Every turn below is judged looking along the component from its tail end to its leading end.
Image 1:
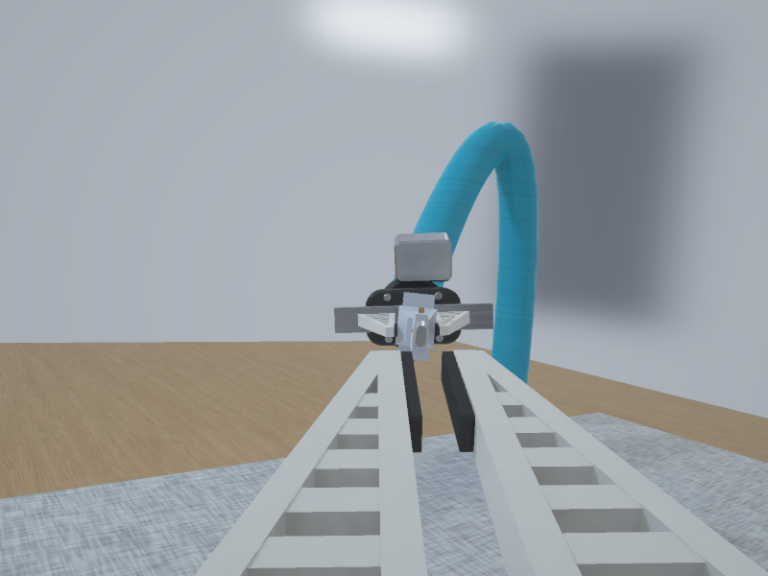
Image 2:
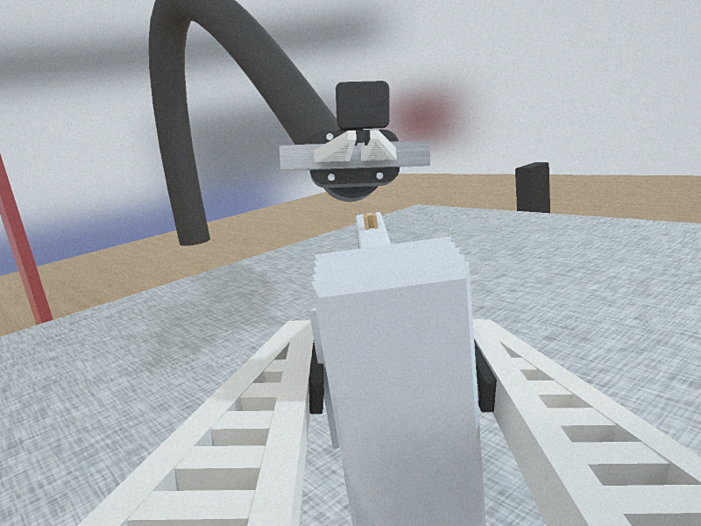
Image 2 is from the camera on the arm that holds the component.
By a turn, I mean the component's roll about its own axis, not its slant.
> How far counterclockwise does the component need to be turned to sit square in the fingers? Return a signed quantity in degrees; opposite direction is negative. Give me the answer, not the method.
-7.7
